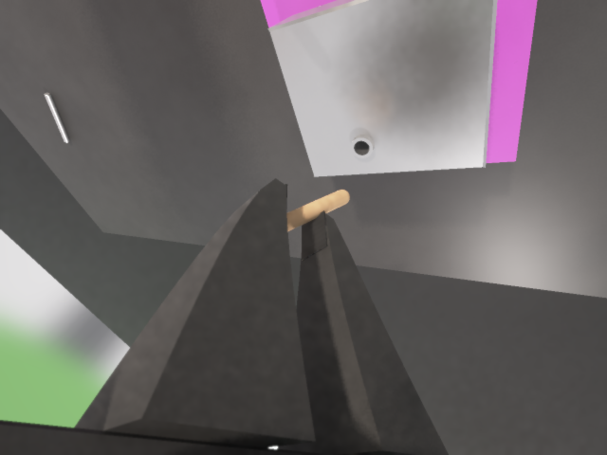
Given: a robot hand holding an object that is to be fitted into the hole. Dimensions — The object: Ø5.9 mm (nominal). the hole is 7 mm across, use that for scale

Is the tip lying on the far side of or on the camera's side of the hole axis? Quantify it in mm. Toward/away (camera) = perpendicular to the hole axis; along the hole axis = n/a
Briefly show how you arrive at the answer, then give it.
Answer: Tip at (347, 194), hole at (361, 148)
Gap along the axis ≈ 28.1 mm
Pushed straight in, it lands at (363, 158)
Its miss has a component of 8.3 px away from the camera
Scale that way ≈ 2.01 px/mm
Offset = 8.3 / 2.01 = 4.1 mm
Answer: Far side, 4.1 mm

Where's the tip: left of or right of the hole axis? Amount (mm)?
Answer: Right, 2.7 mm

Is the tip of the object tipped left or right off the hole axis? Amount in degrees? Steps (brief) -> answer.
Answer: Tip at (347, 194)
20 mm back along its center line: (308, 212)
If it were straight, that would be at (332, 228)
The difference has a component of 28.4 px left
At about 2.87 px/mm, that's 28.4 / 2.87 = 9.9 mm
Its tail end leans asin(9.9 / 20) = 30° that way, so its tip points right
Answer: Right, 30°
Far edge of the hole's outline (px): (358, 154)
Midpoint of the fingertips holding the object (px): (295, 206)
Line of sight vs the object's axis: 48°
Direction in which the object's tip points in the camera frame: [0.77, -0.37, 0.53]
